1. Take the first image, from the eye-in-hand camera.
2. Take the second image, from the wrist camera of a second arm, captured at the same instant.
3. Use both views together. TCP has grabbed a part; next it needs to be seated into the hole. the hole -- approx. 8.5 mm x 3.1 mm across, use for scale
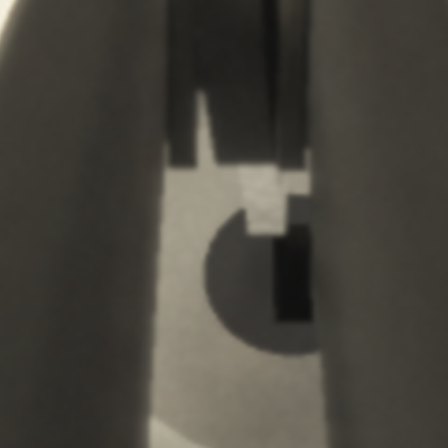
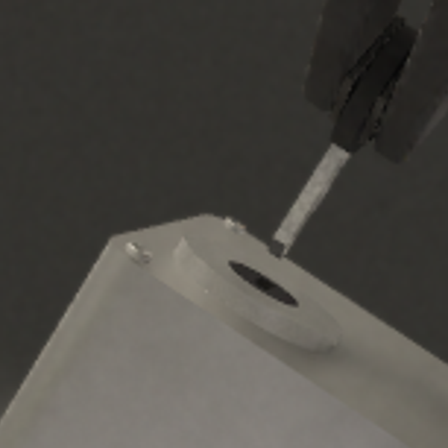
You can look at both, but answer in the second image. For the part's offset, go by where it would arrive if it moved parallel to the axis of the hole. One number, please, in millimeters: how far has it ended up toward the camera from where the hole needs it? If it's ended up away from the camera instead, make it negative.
-4.2 mm
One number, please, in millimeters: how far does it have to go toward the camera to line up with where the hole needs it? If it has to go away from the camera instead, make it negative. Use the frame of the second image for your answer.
+4.2 mm
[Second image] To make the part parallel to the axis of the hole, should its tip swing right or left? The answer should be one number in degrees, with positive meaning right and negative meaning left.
-1
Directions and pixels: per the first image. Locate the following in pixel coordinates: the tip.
[268, 203]
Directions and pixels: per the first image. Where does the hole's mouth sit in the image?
[292, 273]
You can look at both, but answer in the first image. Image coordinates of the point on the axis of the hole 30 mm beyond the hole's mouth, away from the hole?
[276, 84]
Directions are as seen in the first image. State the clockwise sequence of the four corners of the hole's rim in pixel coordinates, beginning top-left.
[272, 225], [310, 224], [313, 322], [273, 323]
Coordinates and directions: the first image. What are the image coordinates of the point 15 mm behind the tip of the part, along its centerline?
[256, 107]
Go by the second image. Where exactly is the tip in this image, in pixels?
[274, 255]
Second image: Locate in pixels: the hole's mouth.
[263, 283]
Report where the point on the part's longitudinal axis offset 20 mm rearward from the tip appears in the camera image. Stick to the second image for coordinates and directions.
[338, 154]
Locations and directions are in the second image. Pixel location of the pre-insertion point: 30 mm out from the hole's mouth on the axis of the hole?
[361, 132]
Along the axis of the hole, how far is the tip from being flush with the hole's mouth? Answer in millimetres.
4.5 mm
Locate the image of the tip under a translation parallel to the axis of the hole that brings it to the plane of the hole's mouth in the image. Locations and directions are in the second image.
[260, 276]
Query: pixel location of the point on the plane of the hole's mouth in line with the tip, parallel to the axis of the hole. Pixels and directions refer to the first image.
[271, 227]
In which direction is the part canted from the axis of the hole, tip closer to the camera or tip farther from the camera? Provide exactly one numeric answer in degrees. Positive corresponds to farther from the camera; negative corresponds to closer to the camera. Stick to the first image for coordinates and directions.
-1
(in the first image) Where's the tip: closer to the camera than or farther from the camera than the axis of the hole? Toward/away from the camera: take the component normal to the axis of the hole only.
farther
